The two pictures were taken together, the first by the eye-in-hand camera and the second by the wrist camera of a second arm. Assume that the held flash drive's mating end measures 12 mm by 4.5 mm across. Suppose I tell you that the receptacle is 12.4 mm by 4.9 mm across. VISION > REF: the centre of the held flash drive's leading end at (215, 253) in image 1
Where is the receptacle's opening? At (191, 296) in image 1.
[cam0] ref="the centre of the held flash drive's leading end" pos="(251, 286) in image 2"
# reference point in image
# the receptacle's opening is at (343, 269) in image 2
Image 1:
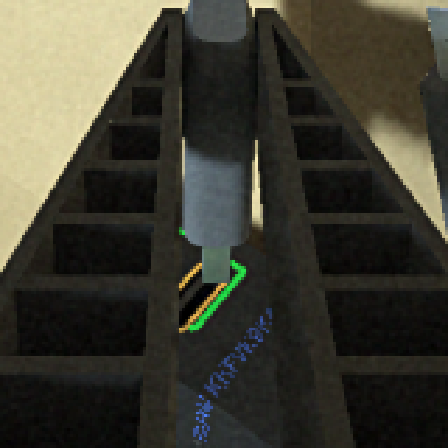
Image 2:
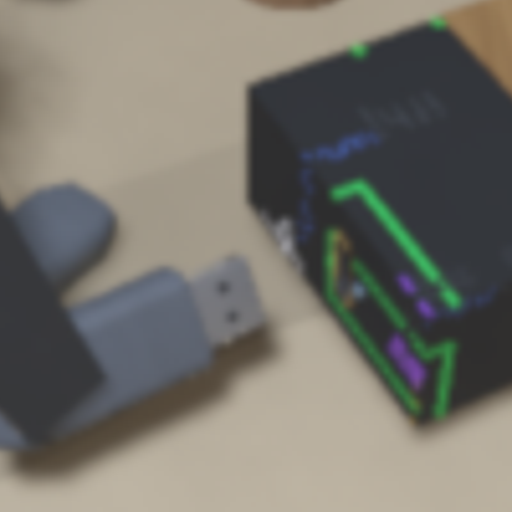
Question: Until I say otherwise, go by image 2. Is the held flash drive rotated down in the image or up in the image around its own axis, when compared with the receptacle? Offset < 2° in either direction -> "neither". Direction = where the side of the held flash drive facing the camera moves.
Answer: Up

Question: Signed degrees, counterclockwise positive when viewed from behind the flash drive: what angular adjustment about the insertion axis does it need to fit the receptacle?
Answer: -36.2

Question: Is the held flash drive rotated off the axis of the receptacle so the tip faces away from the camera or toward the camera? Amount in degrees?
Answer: Away, 2.5°

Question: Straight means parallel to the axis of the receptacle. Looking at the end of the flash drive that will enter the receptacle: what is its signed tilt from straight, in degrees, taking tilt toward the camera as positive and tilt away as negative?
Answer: -2.5°

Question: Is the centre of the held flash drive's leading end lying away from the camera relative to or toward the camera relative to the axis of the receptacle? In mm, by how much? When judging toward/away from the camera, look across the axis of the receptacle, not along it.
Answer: Away, 2.3 mm

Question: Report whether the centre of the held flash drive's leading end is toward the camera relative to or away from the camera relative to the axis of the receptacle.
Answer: Away

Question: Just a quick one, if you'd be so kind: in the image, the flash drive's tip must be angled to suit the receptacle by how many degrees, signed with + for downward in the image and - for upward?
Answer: +2.9°
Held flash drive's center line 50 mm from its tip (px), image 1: (219, 16)
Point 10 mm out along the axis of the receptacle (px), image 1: (195, 261)
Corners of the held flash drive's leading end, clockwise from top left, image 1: (201, 224), (228, 224), (230, 283), (202, 283)
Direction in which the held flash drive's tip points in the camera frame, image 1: [0.00, 0.79, 0.61]
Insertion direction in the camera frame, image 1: [-0.06, 0.77, 0.64]
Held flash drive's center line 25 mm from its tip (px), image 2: (120, 347)
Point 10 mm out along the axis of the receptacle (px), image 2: (290, 290)
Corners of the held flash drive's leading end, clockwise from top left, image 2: (234, 251), (246, 255), (268, 321), (256, 317)
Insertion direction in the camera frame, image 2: [0.87, -0.35, 0.35]
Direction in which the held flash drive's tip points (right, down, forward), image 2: [0.83, -0.39, 0.39]
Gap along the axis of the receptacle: 15.4 mm
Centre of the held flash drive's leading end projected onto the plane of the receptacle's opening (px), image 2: (331, 254)
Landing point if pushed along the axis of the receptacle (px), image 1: (209, 308)

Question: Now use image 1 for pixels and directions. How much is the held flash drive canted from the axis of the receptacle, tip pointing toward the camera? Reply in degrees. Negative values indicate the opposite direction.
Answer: 1.7
